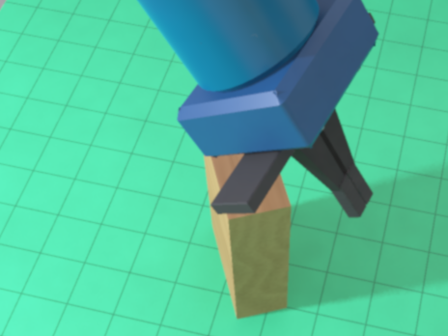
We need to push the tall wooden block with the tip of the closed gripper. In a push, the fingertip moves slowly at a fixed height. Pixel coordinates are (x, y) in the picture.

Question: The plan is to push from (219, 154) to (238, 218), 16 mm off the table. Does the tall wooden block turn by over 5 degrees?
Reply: No
